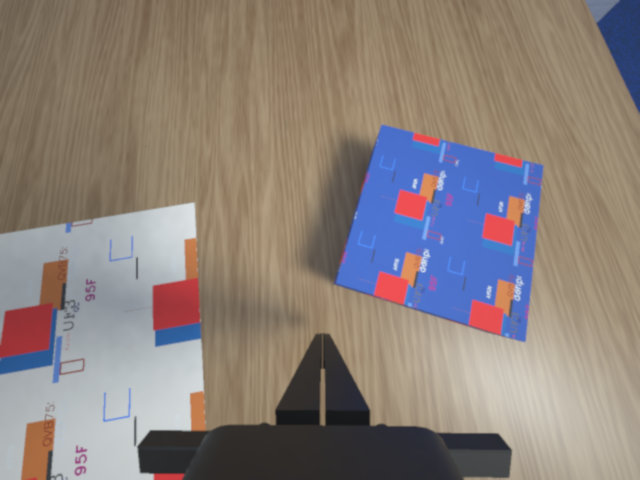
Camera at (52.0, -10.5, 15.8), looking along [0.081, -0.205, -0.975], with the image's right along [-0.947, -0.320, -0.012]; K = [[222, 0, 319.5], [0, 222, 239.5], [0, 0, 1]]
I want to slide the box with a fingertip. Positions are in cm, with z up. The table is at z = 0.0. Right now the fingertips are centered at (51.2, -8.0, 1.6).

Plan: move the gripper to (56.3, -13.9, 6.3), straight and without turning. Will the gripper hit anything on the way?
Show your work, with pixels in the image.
Path of the gripper's tip: (322, 336) to (258, 190)
Height above the table: 1.6 cm to 6.3 cm
Nothing is in the way.
Answer: No
